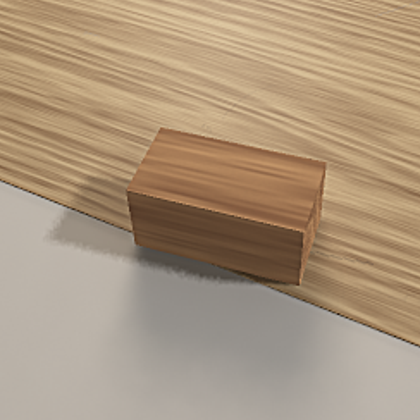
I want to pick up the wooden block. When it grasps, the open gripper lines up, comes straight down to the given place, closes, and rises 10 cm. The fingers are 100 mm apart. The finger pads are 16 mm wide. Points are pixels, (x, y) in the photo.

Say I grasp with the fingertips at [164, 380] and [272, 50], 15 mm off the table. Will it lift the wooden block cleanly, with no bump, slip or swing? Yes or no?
Yes
